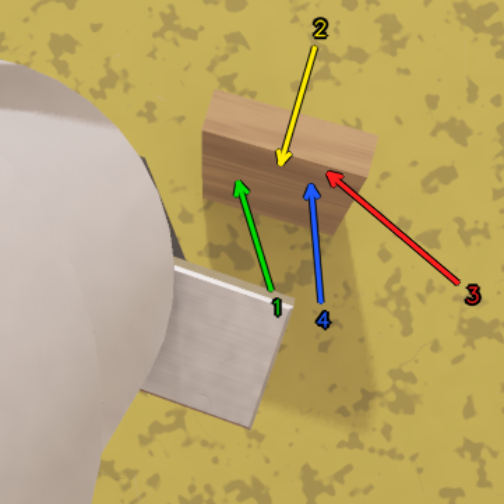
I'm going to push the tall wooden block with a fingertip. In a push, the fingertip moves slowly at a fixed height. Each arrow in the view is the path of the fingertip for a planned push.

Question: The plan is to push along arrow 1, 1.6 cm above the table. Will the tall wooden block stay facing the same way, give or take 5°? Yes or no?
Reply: No
